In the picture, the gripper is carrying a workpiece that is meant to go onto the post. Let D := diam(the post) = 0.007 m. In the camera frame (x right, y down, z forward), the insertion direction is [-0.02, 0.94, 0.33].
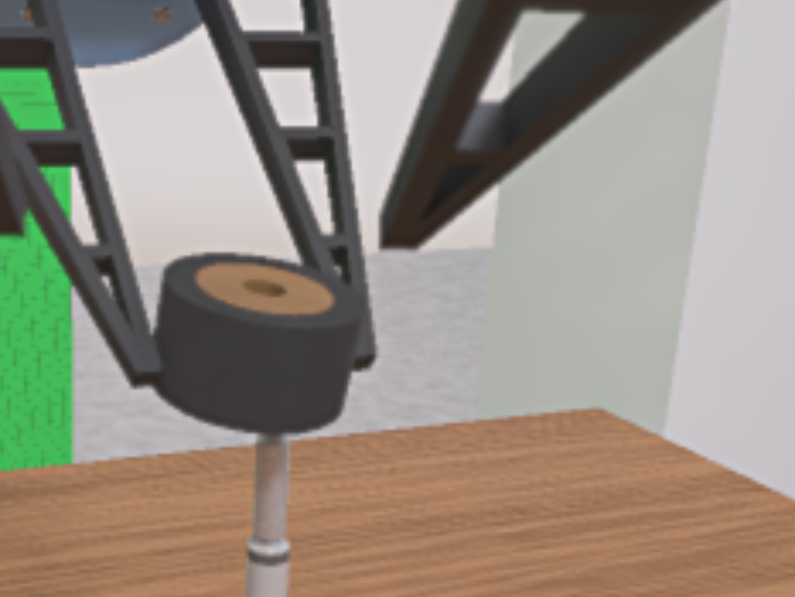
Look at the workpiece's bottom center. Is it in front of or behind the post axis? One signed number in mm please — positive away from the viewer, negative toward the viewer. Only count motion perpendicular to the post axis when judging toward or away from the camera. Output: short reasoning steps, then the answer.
Bottom at (245, 391), post at (273, 432)
Gap along the axis ≈ 11.3 mm
Pushed straight on, it lands at (242, 447)
Its miss has a component of 16.0 px toward the viewer
Scale that way ≈ 1.69 px/mm
Offset = 16.0 / 1.69 = 9.5 mm
Answer: -9.5
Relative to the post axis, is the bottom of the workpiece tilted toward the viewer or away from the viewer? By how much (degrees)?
Away, 6°
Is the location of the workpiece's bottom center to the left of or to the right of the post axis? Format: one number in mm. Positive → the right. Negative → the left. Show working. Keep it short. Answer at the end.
Bottom at (245, 391), post at (273, 432)
Gap along the axis ≈ 11.3 mm
Pushed straight on, it lands at (242, 447)
Its miss has a component of 30.2 px to the left
Scale that way ≈ 5.06 px/mm
Offset = 30.2 / 5.06 = 6.0 mm
Answer: -6.0
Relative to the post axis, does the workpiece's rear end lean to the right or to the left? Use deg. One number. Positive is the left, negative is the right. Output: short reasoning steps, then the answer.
Bottom at (245, 391)
20 mm back along its center line: (263, 293)
If it were straight, that would be at (249, 289)
The difference has a component of 14.8 px to the right
At about 5.4 px/mm, that's 14.8 / 5.4 = 2.7 mm
Its rear end leans asin(2.7 / 20) = 8° that way, so its bottom points to the left
Answer: -8
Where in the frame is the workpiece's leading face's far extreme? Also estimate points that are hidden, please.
(249, 354)
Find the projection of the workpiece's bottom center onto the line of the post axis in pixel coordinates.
(276, 378)
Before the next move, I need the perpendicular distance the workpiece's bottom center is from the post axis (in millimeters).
11.2 mm
